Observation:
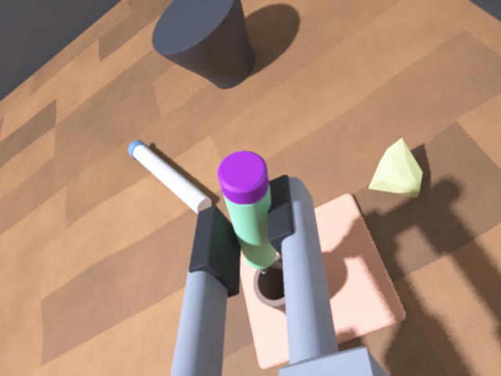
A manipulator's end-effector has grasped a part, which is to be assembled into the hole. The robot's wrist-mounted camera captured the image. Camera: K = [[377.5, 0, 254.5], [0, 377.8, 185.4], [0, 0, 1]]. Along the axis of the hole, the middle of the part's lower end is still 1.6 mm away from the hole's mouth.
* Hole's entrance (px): (275, 279)
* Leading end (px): (264, 272)
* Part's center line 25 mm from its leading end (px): (260, 253)
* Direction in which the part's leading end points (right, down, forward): [0.09, 0.52, 0.85]
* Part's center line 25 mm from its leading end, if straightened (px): (238, 257)
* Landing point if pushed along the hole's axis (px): (265, 273)
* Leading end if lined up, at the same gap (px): (273, 279)

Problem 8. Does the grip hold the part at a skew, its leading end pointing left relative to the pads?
Yes

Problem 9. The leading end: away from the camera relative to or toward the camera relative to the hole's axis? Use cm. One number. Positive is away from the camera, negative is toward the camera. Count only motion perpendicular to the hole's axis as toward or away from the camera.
0.66

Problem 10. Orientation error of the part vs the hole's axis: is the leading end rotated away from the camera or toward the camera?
Away

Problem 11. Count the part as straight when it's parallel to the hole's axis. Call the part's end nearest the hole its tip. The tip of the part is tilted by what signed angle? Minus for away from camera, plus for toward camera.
-18.6°

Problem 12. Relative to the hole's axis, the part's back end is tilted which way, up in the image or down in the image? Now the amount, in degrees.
14.1° up

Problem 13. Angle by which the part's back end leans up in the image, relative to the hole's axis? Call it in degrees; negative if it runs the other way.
14.1
